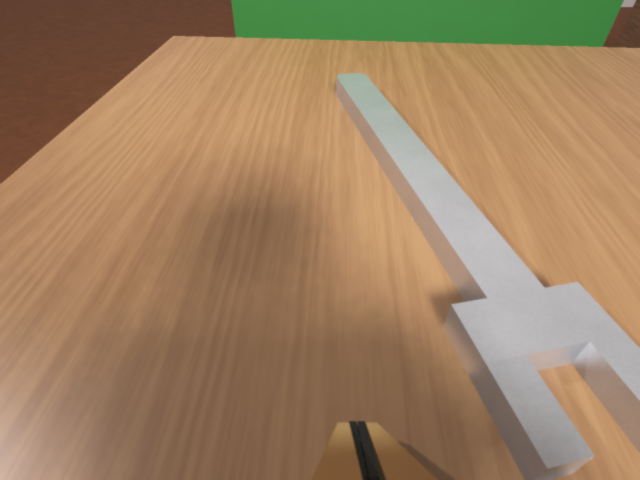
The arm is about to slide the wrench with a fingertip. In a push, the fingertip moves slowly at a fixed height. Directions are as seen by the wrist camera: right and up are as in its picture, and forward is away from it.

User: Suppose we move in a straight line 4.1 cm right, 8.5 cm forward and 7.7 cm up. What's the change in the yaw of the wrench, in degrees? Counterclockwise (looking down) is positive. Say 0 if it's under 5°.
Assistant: 0
